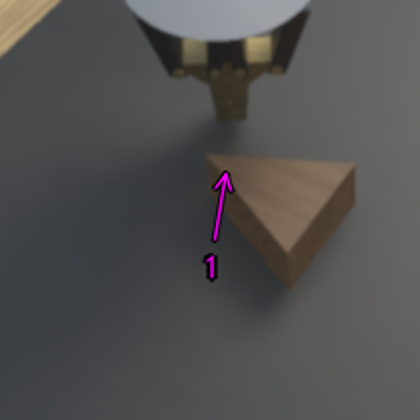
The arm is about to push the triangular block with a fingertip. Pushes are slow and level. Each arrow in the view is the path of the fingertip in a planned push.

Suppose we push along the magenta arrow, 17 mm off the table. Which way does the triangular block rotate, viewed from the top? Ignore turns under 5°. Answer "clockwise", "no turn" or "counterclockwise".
clockwise
